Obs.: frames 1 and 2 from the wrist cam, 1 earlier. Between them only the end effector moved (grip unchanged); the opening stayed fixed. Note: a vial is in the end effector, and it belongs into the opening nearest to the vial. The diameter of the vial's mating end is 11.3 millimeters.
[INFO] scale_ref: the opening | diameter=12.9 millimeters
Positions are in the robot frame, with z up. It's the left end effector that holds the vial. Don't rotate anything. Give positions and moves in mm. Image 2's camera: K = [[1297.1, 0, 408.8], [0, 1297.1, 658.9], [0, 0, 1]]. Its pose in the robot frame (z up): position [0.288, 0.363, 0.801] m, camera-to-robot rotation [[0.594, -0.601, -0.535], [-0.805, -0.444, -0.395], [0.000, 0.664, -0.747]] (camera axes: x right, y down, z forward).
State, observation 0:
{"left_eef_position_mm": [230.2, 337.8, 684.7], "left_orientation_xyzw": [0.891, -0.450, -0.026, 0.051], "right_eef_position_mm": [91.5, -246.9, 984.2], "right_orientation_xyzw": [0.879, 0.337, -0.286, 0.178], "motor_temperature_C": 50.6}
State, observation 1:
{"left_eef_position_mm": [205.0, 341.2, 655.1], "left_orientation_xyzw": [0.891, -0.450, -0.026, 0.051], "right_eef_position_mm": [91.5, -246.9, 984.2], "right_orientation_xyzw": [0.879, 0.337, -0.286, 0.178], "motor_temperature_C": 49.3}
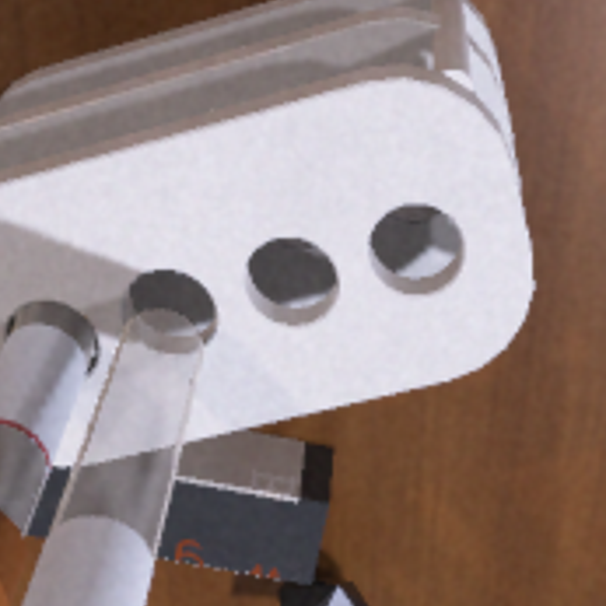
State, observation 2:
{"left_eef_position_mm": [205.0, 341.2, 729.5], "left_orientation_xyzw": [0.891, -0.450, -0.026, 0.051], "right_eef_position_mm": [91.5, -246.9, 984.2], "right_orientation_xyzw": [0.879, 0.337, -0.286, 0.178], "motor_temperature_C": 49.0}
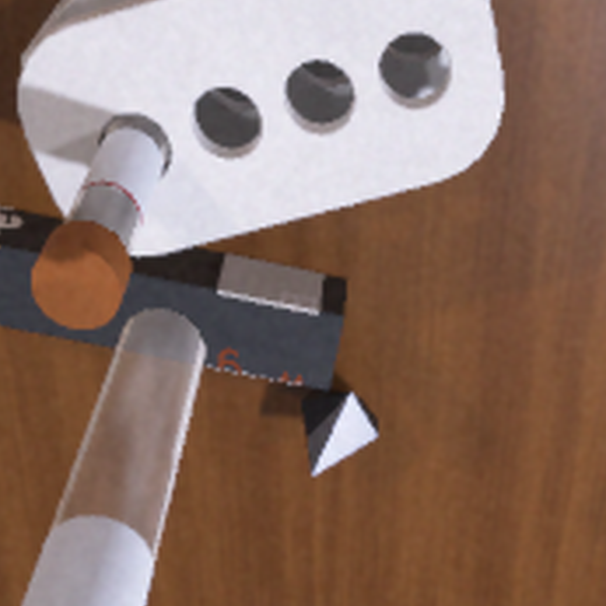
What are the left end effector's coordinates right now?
[205.0, 341.2, 729.5]
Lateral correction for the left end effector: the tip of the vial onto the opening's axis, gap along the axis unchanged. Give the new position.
[205.4, 341.7, 729.5]
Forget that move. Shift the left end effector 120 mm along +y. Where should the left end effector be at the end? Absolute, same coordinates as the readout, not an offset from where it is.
[205.0, 461.2, 729.5]
